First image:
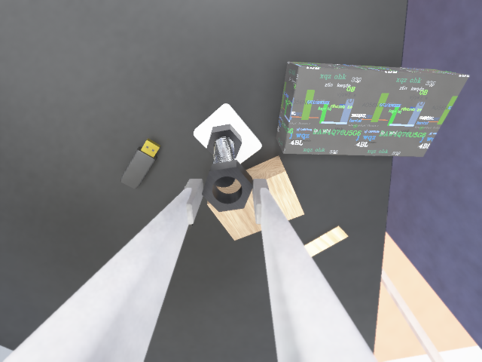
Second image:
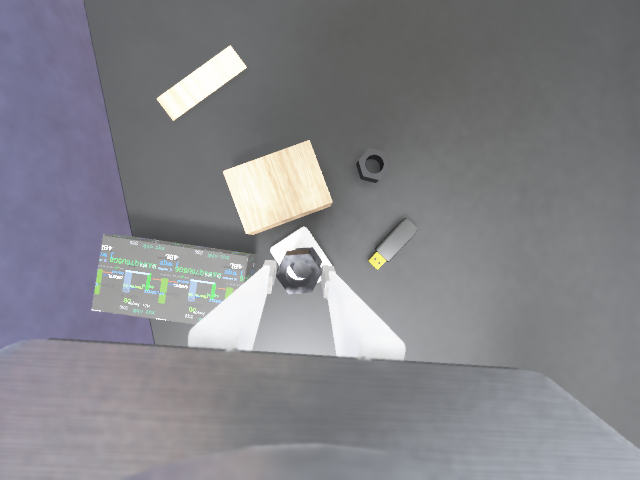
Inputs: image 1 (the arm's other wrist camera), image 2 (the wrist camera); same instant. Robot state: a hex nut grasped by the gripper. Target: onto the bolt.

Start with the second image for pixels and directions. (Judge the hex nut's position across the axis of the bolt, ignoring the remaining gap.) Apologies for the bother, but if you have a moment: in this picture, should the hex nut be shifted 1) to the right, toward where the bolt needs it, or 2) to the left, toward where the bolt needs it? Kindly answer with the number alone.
1

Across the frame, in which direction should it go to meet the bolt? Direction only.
right

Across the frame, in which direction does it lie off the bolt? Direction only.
left

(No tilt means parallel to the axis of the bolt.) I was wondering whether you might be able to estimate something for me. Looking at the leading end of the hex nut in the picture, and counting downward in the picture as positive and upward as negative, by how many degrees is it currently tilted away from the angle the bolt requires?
-12°

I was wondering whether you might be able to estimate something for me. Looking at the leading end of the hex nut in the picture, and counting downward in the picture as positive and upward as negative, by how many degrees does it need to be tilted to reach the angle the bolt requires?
+12°
